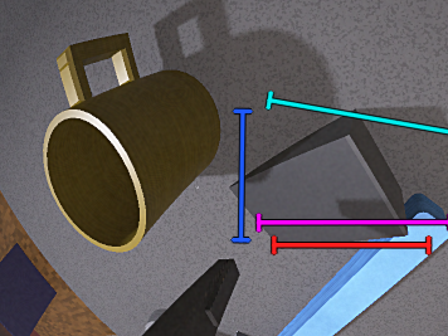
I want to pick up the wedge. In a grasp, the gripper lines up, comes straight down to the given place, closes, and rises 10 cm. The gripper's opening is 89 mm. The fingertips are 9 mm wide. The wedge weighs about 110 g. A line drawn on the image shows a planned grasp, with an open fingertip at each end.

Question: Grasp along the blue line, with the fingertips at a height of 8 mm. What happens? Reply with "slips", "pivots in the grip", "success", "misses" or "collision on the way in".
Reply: slips
